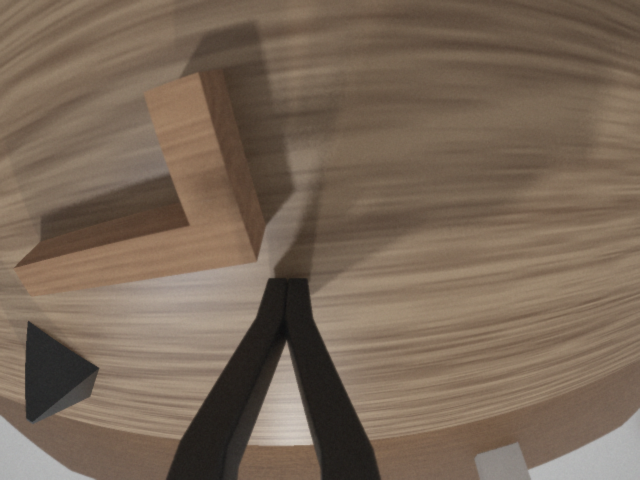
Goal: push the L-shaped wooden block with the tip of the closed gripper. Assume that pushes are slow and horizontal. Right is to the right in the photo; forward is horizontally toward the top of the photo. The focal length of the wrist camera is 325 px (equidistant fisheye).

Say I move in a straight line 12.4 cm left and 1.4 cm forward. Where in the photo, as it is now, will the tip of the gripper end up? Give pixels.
(40, 261)

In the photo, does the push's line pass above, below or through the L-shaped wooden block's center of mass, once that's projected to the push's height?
Below it

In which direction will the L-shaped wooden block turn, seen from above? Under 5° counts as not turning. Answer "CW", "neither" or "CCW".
CW
